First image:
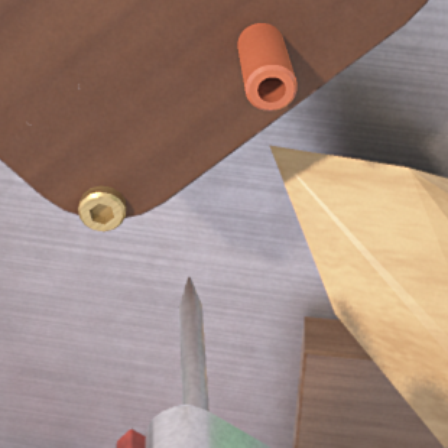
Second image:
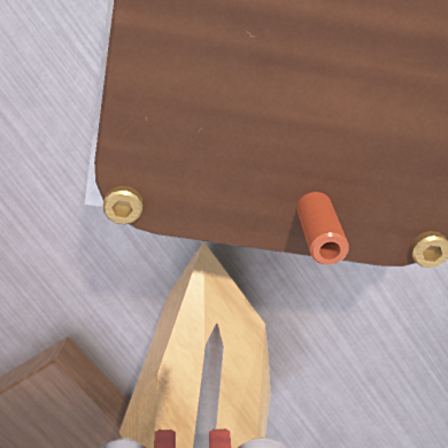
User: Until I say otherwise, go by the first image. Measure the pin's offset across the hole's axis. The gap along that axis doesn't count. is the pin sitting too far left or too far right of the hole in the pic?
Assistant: too far left
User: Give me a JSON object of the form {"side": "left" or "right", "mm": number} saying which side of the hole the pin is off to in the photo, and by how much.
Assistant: {"side": "left", "mm": 10.8}
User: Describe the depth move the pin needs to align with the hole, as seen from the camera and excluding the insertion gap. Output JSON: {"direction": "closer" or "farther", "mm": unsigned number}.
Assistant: {"direction": "closer", "mm": 13.3}
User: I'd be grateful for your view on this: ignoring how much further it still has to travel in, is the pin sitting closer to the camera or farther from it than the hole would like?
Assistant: farther
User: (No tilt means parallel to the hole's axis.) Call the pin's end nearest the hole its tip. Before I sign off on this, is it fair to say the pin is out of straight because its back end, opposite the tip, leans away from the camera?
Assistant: Yes
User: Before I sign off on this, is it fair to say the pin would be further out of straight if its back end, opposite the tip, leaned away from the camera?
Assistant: Yes
